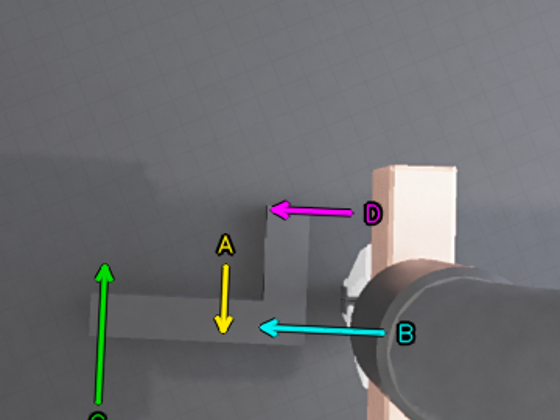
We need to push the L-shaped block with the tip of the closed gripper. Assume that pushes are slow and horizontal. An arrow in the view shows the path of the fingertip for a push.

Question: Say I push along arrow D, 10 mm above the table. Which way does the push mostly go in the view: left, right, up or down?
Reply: left

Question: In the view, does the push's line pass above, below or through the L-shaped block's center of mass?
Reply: Above it

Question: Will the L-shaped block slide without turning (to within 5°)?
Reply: No
